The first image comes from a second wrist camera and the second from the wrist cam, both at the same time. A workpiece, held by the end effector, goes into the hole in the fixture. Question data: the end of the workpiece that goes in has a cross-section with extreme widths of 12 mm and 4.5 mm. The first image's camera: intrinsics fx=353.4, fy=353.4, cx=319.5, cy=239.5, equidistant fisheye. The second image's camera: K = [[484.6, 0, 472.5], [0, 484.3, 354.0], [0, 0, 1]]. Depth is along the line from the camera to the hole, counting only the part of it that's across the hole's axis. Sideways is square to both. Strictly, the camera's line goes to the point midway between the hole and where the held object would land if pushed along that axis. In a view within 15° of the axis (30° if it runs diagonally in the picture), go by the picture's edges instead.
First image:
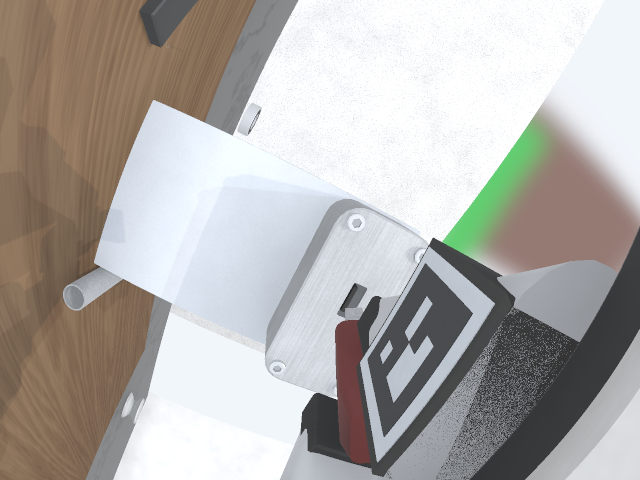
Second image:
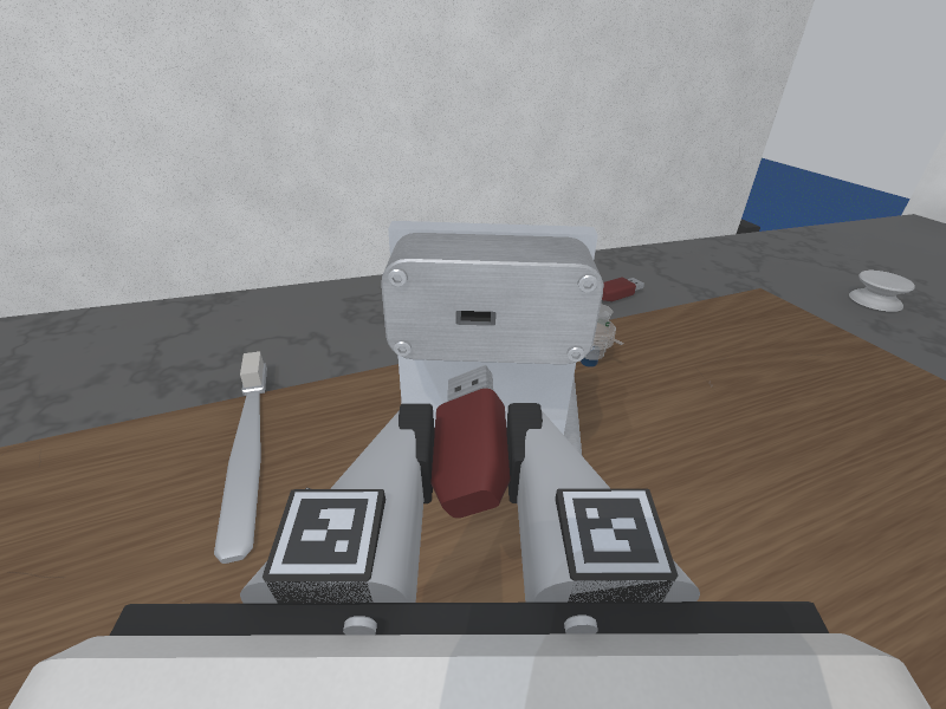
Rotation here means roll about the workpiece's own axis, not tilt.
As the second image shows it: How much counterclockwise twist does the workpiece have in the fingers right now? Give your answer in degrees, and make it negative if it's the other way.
28.3
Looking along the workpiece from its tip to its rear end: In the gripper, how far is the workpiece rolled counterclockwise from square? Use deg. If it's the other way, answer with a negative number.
-28.3
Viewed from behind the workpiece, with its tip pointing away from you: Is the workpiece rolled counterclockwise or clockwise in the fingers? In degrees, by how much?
Counterclockwise, 28.3°
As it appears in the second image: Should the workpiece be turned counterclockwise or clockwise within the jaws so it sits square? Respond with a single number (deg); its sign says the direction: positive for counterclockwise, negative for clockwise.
-28.3
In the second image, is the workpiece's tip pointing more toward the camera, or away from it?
Away
